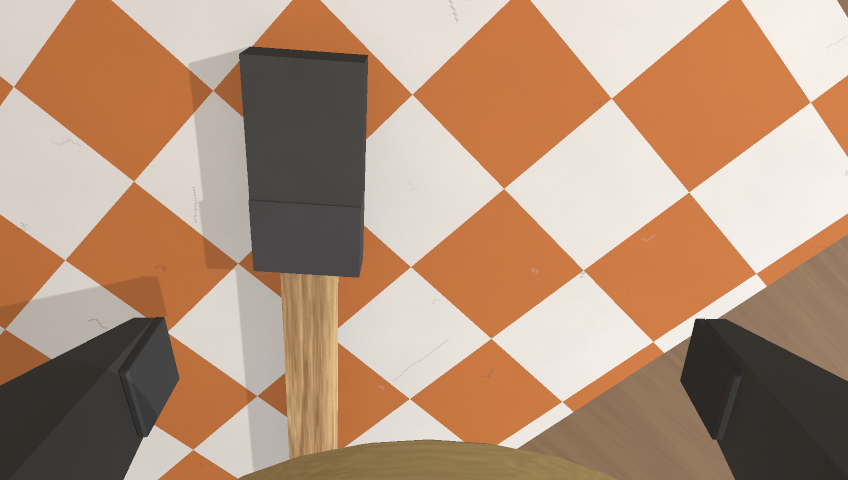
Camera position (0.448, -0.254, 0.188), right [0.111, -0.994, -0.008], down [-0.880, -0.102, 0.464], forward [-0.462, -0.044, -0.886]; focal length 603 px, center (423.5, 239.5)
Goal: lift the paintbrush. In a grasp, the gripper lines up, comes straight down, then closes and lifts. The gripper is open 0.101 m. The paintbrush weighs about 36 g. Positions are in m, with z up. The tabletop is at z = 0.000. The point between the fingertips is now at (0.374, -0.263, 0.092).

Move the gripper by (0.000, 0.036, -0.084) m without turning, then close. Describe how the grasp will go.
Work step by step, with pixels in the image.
Open fingertips: (159, 174) and (476, 174)
Their height above the table: 0.008 m
Way in: clear.
The fingers overlap it by 0.005 m from their tips.
Width at the pads: 0.036 m
Once gripped, the pads press on it head-on.
Weight: about 36 g
Center of mass: (310, 274), 0.038 m horizontally from the middle of where it's gripped
The pads can hold that.
Answer: It's held firmly, and lifts cleanly.
